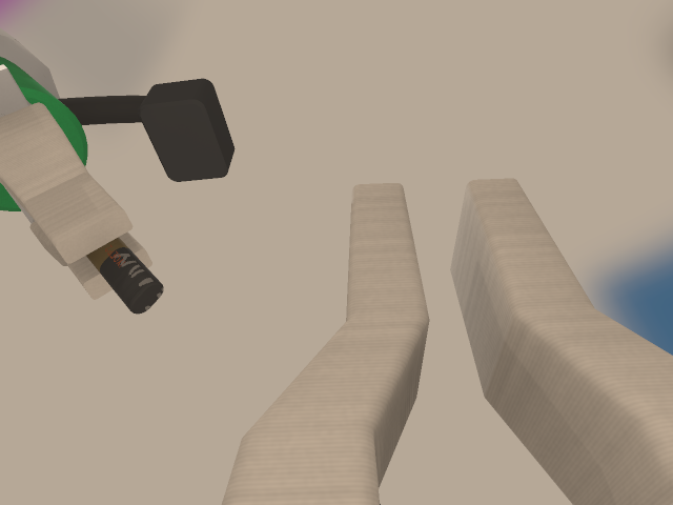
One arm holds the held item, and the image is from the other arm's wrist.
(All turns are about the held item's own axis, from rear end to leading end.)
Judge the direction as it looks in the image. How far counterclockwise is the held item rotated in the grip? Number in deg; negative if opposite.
22
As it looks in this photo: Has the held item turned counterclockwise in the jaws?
Yes
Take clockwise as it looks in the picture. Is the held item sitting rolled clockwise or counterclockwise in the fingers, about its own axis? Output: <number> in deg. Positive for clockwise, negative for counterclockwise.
-22
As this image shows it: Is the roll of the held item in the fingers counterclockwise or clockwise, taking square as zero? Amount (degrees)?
Counterclockwise, 22°
